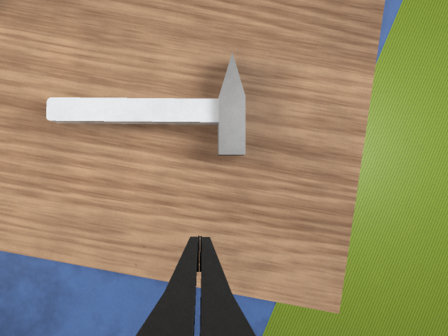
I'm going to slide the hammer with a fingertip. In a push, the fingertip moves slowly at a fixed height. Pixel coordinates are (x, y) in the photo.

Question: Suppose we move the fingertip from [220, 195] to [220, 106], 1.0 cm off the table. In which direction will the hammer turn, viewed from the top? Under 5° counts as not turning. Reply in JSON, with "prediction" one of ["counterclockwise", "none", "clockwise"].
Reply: {"prediction": "none"}
